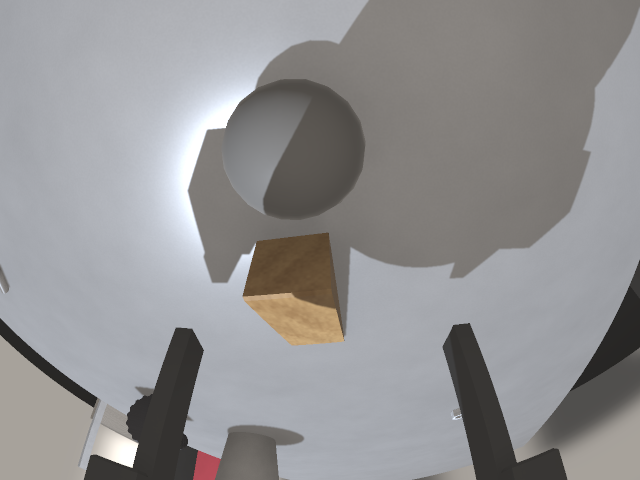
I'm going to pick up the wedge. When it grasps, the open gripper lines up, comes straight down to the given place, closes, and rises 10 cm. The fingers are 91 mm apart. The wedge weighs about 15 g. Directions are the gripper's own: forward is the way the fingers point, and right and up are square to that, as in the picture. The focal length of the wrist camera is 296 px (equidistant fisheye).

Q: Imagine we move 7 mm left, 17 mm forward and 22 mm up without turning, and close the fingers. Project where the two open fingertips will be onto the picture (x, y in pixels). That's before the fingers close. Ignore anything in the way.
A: [176, 265] and [431, 262]

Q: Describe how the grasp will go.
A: It's held firmly, and lifts cleanly.
